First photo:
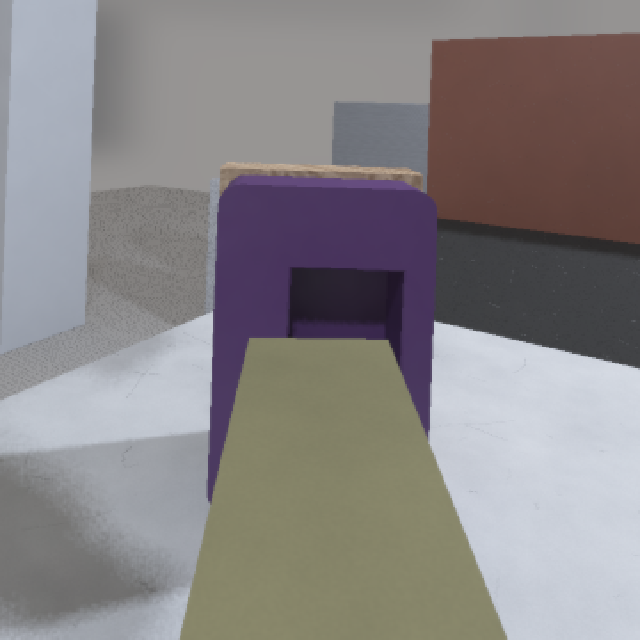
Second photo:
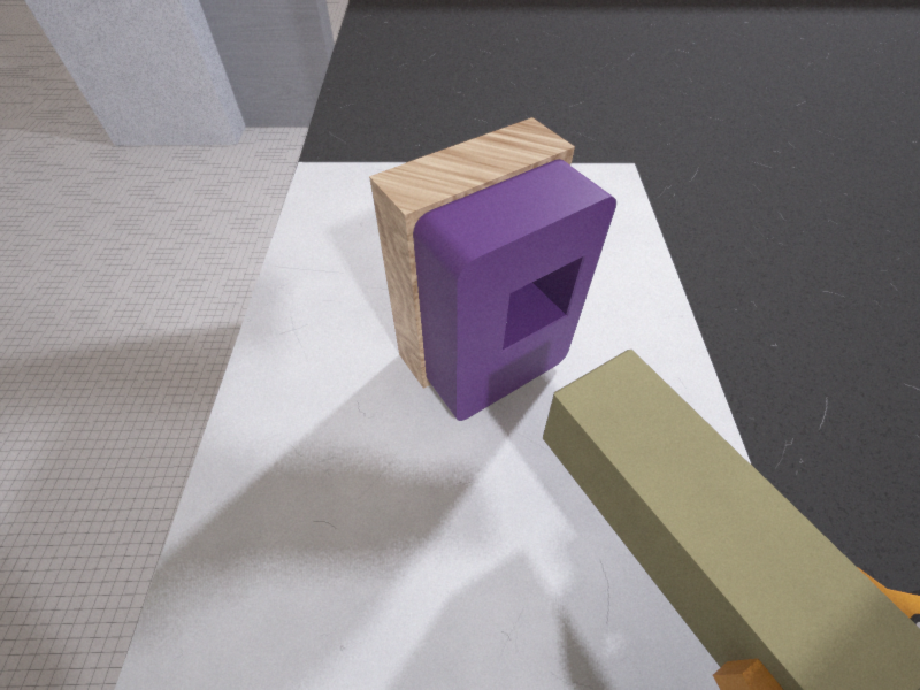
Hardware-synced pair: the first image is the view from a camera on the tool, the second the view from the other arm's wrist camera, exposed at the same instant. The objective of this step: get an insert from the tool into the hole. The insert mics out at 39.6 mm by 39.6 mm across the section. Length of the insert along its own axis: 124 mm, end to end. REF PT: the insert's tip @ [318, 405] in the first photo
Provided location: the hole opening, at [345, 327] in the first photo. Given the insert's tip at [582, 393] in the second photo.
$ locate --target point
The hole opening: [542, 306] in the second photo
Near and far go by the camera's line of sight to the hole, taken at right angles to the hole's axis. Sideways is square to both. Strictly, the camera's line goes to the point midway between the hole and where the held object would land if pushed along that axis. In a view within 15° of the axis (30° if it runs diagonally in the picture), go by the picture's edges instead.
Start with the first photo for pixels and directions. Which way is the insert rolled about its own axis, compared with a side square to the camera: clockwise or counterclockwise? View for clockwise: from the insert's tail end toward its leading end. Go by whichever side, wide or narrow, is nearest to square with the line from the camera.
Clockwise
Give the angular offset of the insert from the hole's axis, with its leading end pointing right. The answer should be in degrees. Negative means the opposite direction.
2
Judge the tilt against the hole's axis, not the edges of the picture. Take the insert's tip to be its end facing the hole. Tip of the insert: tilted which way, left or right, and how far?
2° to the right
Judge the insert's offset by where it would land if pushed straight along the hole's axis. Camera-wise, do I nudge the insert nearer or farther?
nearer
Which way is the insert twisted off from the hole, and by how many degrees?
Counterclockwise, 2°
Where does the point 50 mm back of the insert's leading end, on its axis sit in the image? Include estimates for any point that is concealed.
[326, 529]
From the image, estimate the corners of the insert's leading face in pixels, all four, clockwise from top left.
[253, 340], [383, 341], [383, 472], [253, 469]
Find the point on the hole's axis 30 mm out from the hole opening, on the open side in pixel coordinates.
[356, 363]
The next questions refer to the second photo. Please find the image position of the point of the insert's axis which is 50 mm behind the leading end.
[670, 492]
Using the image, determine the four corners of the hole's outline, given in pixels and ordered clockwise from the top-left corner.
[511, 293], [584, 256], [567, 315], [503, 351]
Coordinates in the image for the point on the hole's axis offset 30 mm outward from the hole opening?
[585, 349]
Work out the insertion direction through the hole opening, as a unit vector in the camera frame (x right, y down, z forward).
[-0.55, -0.67, 0.49]
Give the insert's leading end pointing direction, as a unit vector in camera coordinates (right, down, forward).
[-0.52, -0.68, 0.51]
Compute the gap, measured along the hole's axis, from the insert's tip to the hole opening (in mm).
44.4 mm
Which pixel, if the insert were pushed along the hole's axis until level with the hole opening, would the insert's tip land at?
[519, 326]
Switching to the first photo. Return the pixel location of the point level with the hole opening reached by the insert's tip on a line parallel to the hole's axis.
[309, 343]
